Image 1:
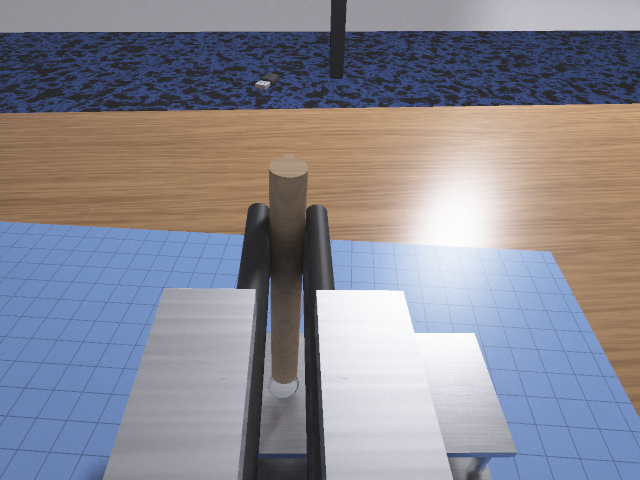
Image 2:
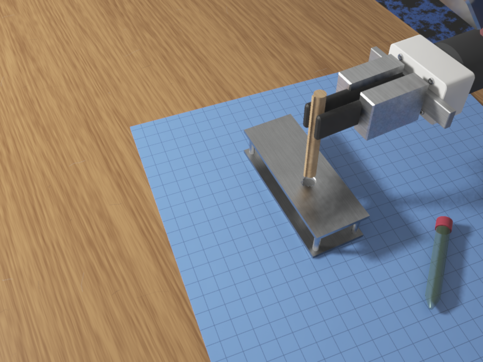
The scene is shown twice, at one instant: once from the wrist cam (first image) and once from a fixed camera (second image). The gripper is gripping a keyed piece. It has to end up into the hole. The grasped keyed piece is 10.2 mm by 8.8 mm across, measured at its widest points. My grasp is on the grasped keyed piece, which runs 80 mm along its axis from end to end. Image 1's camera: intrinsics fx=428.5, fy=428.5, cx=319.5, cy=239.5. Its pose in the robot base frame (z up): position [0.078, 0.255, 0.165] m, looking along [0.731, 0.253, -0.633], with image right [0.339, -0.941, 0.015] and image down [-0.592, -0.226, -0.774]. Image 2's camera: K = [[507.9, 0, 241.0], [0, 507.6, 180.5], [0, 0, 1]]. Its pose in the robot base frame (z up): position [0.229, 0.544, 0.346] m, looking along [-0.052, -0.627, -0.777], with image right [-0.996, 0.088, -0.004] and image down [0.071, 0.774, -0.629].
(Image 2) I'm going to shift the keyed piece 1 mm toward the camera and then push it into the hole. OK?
Not yet. Swing the keyed piece's rear end 2.5 deg toward the camera, pivoting on its tip. Then make that move, and slide it straight in.
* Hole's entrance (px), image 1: [283, 383]
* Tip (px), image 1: [284, 372]
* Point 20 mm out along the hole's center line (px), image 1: [280, 349]
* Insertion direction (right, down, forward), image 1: [-0.02, 0.77, 0.63]
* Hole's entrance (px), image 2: [309, 180]
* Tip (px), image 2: [310, 173]
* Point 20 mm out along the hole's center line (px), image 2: [311, 164]
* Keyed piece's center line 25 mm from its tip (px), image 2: [313, 151]
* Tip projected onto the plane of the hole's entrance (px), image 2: [309, 180]
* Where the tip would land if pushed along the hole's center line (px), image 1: [285, 385]

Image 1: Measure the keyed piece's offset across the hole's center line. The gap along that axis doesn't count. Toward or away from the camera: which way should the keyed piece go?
Away from the camera

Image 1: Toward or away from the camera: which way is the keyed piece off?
Toward the camera
